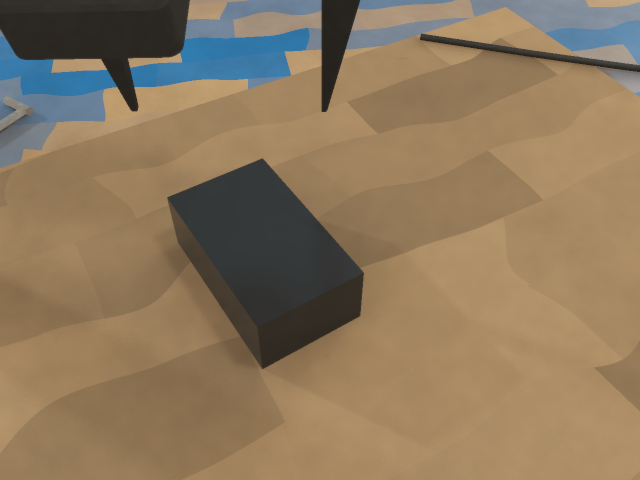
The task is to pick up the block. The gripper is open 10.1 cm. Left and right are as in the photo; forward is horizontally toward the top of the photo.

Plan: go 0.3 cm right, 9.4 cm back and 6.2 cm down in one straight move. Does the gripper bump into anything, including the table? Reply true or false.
true
